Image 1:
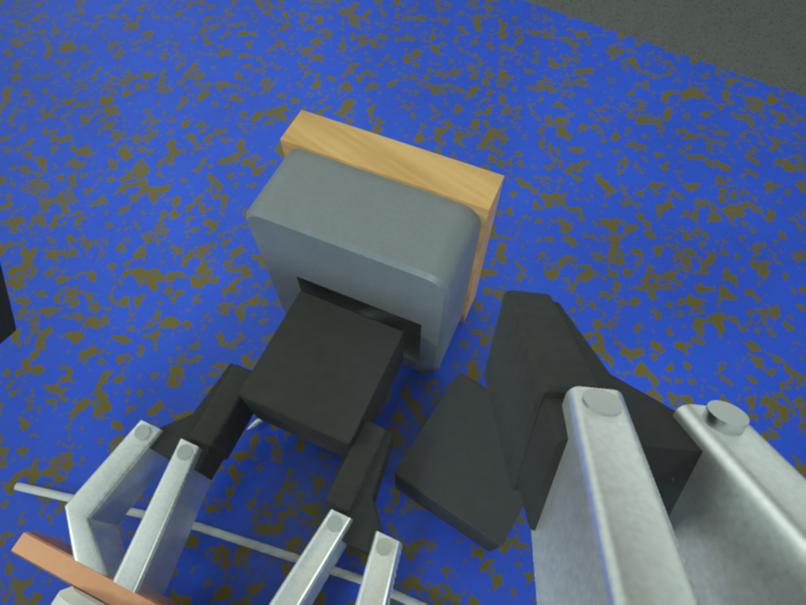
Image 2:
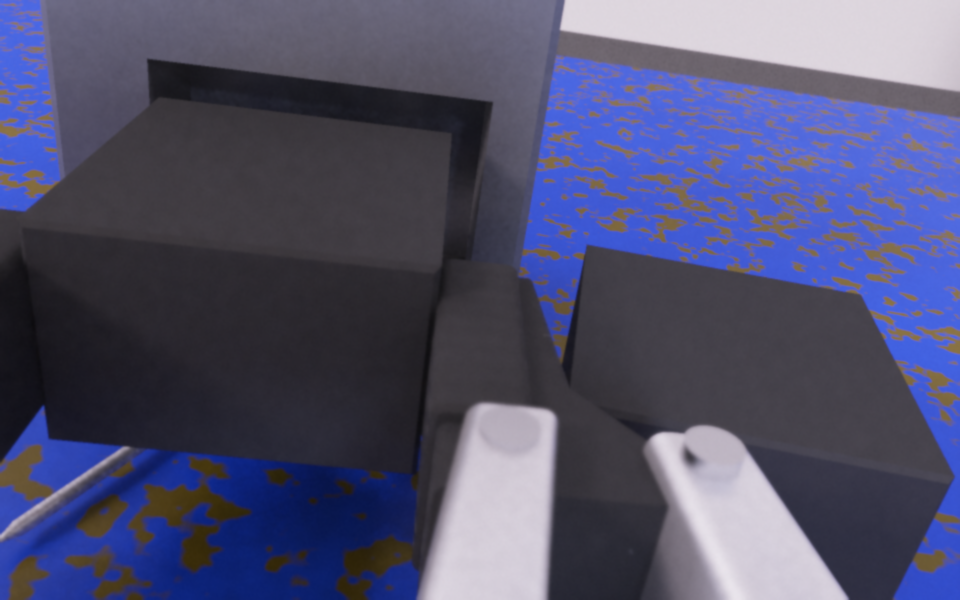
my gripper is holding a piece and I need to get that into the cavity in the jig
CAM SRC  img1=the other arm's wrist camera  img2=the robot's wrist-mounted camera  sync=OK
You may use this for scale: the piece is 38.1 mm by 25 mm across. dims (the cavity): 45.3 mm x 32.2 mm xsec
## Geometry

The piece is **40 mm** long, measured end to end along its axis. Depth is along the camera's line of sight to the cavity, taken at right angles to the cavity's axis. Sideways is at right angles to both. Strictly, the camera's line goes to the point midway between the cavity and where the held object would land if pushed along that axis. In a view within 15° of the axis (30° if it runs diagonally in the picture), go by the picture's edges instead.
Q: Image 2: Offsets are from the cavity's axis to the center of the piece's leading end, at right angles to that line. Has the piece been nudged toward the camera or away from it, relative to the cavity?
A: Away from it
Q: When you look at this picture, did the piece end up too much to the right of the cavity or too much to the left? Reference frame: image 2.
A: left
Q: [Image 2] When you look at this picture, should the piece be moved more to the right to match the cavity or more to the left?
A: right
